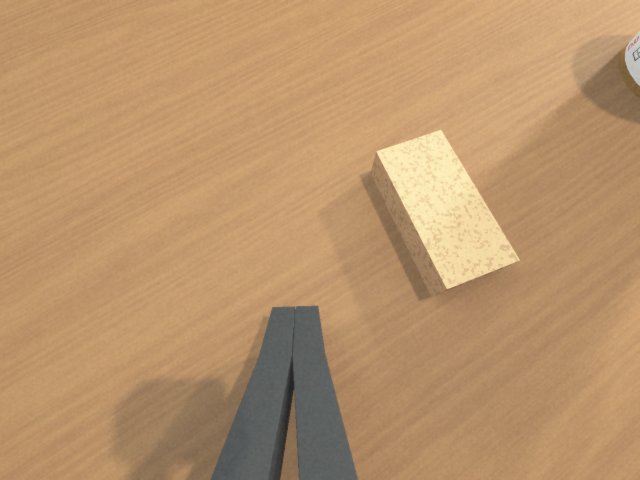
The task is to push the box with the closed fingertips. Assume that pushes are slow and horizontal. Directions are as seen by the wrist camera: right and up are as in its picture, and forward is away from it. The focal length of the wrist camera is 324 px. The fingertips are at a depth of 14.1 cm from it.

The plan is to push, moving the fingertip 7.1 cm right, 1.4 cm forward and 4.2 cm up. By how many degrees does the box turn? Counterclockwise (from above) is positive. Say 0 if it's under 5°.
29
